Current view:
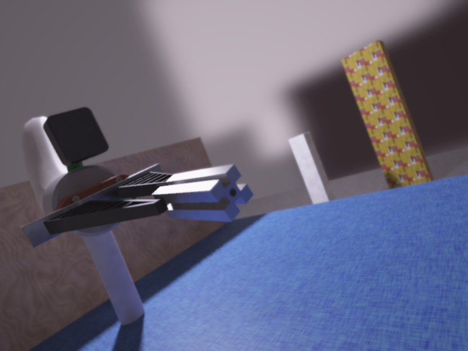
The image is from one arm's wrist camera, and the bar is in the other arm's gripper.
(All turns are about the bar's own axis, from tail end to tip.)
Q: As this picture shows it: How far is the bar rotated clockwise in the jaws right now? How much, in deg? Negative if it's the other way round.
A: -13
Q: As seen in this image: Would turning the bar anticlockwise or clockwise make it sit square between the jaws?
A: clockwise
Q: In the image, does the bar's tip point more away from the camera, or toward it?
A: toward
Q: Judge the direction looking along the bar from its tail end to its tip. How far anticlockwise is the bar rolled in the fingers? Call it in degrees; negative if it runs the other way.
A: -13
